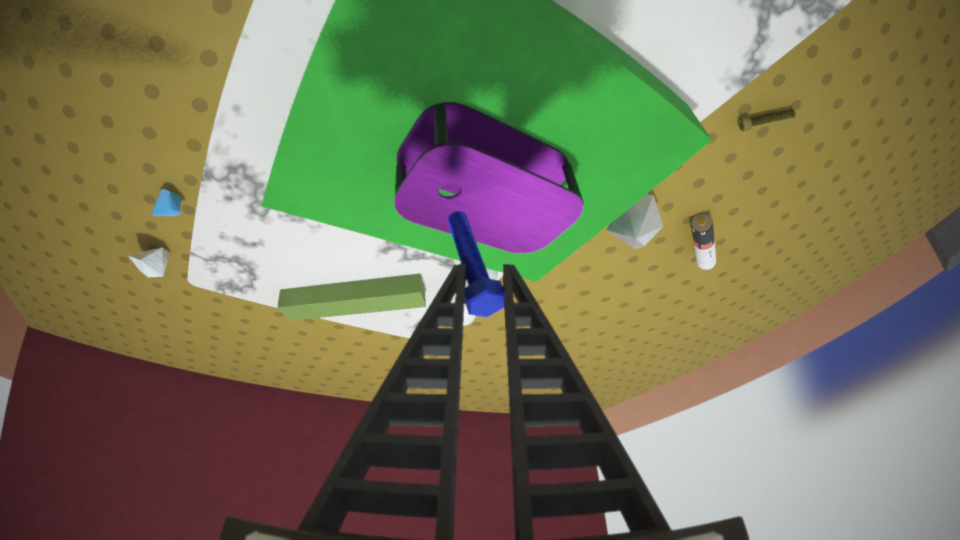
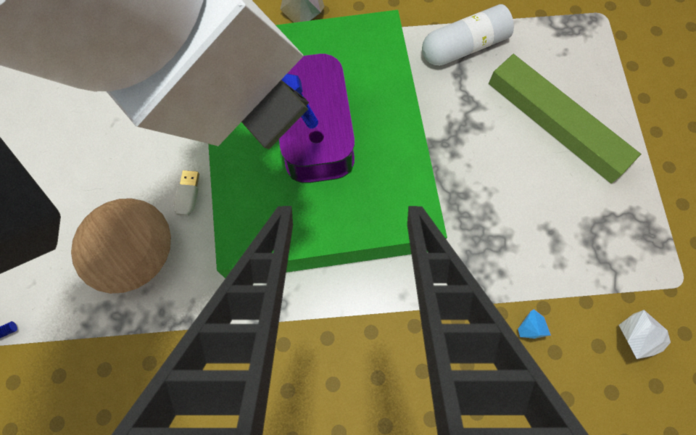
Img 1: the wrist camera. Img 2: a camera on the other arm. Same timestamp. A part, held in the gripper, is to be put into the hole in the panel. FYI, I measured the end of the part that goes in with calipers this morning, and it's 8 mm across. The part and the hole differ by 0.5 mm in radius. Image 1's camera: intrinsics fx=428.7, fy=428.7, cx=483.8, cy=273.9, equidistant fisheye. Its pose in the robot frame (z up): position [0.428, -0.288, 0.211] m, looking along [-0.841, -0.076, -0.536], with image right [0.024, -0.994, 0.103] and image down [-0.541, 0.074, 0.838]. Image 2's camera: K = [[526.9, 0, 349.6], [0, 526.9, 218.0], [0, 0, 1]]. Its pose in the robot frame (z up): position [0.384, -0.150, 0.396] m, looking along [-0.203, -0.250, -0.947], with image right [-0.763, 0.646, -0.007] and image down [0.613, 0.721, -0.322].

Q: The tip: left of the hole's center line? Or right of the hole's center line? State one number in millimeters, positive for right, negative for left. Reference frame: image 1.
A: 2.2

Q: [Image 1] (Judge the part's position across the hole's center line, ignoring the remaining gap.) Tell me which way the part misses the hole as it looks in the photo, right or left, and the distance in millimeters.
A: Right, 2.2 millimeters

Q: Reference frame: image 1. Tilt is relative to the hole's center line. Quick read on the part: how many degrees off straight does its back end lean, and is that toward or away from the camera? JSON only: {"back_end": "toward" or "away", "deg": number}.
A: {"back_end": "toward", "deg": 9.7}

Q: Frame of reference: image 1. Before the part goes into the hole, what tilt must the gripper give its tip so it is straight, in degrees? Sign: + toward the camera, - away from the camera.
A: +9.7°

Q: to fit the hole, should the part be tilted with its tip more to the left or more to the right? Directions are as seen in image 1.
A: right

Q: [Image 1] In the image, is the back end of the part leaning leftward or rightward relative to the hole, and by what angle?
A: Rightward, 9.1°
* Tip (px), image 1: [456, 218]
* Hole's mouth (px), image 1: [449, 192]
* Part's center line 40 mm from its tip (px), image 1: [482, 293]
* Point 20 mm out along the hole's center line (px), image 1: [452, 229]
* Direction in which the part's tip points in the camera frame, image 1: [-0.26, -0.71, 0.65]
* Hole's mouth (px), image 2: [316, 136]
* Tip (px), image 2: [312, 123]
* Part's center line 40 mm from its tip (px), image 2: [290, 88]
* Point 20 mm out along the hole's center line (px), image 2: [314, 121]
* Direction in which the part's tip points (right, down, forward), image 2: [0.24, 0.32, 0.92]
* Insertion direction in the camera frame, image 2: [0.01, 0.32, 0.95]
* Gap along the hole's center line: 14.7 mm
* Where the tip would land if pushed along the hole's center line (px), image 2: [314, 134]
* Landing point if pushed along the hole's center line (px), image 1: [454, 191]

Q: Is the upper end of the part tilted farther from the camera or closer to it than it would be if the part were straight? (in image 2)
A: farther
